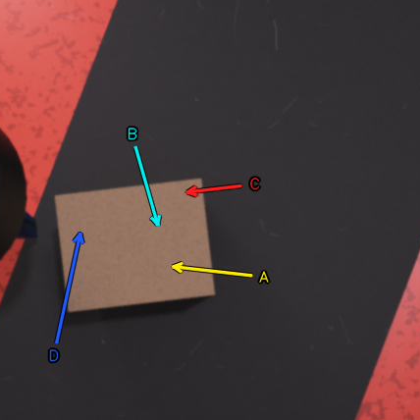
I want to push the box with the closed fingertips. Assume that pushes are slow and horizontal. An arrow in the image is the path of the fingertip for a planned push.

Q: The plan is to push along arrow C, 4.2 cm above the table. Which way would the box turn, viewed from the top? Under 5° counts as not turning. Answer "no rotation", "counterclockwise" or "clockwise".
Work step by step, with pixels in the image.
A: The push goes from (240, 185) to (187, 192).
In the image, it goes mostly left.
The center of mass is at (143, 250).
The push's line passes above the center of mass.
Pushing left, above the center of mass, turns it counterclockwise.
Answer: counterclockwise
